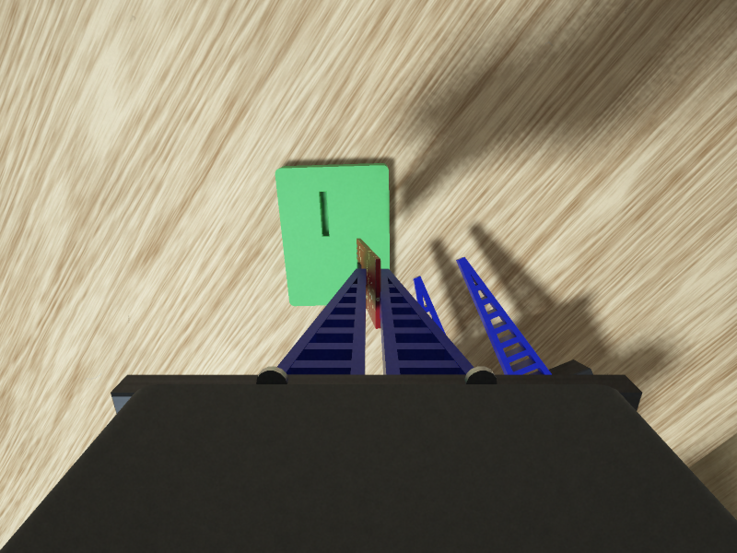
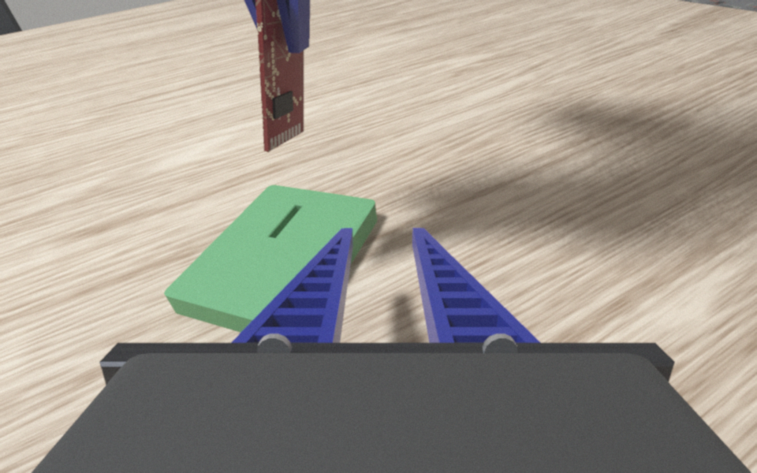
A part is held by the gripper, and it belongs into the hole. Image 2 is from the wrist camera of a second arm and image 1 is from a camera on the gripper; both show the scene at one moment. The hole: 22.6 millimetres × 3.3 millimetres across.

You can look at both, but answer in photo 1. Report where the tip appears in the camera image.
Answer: (358, 263)
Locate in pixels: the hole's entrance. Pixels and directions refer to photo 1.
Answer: (324, 214)
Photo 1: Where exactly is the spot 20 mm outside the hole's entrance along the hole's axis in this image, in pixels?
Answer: (319, 224)
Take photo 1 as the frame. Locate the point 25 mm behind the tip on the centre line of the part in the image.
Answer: (366, 276)
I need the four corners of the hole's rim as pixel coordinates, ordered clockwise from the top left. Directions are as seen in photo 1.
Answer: (319, 191), (326, 191), (329, 236), (322, 236)
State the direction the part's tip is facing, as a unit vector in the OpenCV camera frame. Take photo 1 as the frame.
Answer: [-0.14, -0.21, 0.97]
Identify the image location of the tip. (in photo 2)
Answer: (284, 141)
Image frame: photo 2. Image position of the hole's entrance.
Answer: (285, 220)
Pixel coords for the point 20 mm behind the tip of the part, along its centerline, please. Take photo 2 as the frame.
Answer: (283, 79)
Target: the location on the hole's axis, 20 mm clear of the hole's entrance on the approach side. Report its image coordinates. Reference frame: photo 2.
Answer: (274, 180)
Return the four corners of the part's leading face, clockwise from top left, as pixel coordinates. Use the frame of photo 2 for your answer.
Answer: (264, 151), (299, 131), (303, 132), (268, 152)
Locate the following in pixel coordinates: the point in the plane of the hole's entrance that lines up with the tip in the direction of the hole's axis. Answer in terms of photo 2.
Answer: (311, 243)
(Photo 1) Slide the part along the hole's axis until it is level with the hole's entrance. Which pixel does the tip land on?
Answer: (361, 234)
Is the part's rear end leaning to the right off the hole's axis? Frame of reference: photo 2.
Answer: yes
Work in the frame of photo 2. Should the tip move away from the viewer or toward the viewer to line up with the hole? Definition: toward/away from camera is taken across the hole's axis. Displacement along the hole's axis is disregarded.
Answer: away
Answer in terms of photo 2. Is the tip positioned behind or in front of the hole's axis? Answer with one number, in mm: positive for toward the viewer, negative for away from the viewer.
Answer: 19.8
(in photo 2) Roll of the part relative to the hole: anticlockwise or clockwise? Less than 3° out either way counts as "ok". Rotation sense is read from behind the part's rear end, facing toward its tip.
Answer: ok
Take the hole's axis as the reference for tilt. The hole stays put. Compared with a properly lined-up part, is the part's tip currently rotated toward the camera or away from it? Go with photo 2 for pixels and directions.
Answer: The tip is rotated 2° toward the camera.
